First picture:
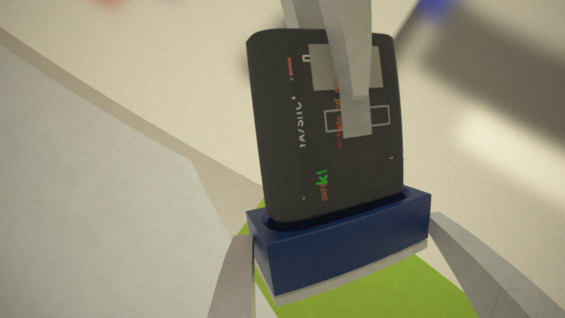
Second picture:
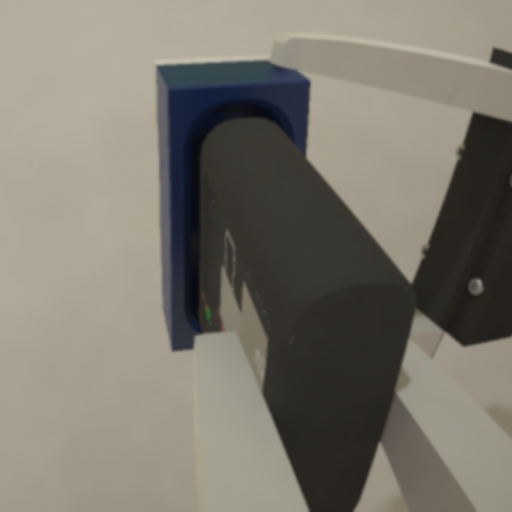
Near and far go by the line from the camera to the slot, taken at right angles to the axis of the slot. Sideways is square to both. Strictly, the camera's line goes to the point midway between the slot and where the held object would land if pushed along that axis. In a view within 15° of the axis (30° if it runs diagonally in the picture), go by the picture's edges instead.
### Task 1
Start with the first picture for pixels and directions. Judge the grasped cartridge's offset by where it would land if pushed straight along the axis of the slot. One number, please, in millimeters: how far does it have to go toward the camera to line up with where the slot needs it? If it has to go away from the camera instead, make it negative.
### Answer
-1 mm

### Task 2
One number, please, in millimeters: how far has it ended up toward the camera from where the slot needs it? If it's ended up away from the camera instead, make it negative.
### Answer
+1 mm
